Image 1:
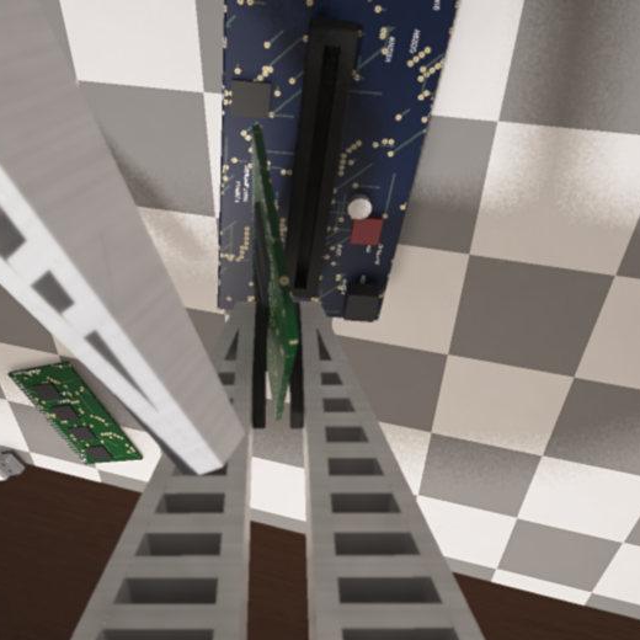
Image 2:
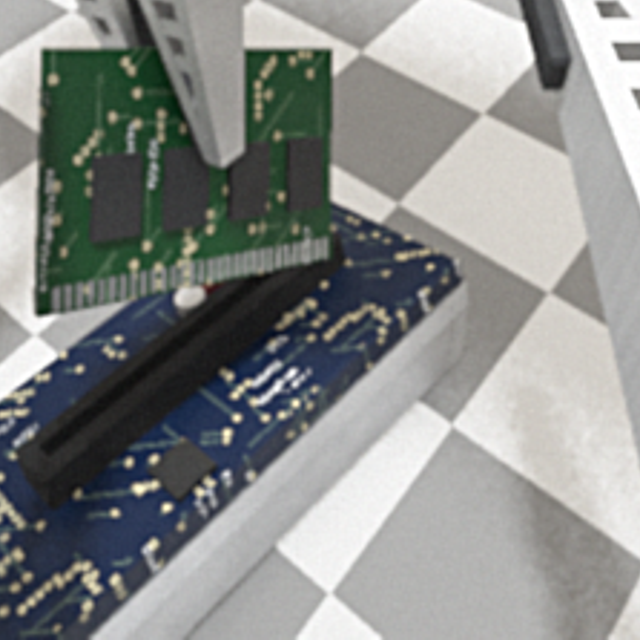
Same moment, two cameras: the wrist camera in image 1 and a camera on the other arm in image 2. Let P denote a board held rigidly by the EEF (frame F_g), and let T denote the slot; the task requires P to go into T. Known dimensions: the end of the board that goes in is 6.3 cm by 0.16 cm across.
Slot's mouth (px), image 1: (314, 184)
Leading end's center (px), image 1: (255, 216)
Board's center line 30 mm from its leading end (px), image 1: (277, 346)
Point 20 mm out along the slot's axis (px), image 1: (316, 229)
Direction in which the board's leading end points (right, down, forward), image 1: [-0.16, -0.94, 0.31]
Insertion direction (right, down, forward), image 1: [0.00, -0.68, 0.73]
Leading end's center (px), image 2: (200, 284)
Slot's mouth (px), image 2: (190, 332)
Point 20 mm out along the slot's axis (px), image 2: (163, 246)
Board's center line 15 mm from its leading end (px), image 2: (201, 192)
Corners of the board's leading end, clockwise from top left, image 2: (39, 315), (321, 258), (327, 259), (45, 317)
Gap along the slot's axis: 20.2 mm
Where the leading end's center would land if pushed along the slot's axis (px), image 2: (228, 375)
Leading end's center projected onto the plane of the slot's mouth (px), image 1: (258, 171)
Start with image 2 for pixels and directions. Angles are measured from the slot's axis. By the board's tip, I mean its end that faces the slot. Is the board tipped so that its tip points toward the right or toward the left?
Its tip points toward the left.
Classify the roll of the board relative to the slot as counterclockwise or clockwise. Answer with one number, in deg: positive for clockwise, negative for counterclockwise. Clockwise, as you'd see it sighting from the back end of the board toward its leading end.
-5
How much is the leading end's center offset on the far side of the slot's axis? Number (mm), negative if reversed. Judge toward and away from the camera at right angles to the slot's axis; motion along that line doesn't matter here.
-13.3
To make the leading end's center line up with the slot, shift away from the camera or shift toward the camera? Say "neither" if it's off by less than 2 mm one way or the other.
Away
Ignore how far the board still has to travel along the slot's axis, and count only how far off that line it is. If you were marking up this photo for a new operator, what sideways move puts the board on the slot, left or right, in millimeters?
Left, 4.1 mm
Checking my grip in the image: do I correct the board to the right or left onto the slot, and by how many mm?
Left, 4.1 mm
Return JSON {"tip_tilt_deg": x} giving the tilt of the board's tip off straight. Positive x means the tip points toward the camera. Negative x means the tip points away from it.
{"tip_tilt_deg": 24}
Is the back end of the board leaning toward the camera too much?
No
